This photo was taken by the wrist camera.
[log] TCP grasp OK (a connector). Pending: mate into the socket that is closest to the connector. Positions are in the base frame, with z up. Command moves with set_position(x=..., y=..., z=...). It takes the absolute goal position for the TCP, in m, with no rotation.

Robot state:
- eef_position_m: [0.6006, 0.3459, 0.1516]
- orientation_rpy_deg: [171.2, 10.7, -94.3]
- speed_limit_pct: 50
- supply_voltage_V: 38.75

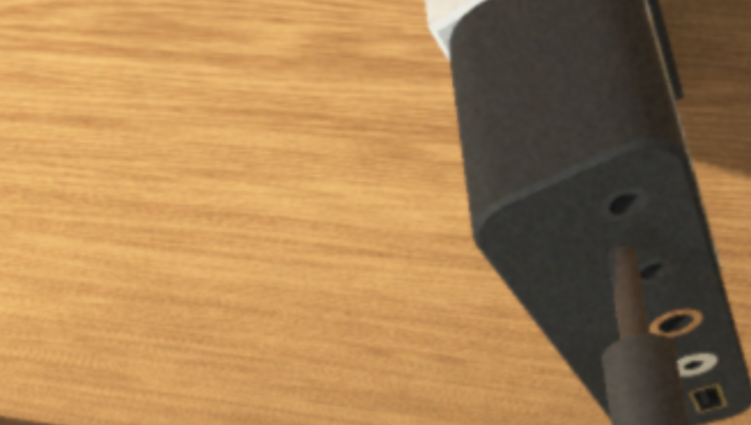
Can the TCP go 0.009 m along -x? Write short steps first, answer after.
Now at [0.6006, 0.3459, 0.1516]
Move by [-0.0090, 0.0000, 0.0000]
x: 0.6006 - 0.0090 = 0.5916
y: 0.3459 + 0.0000 = 0.3459
z: 0.1516 + 0.0000 = 0.1516
=> set_position(x=0.5916, y=0.3459, z=0.1516)

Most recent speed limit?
50%
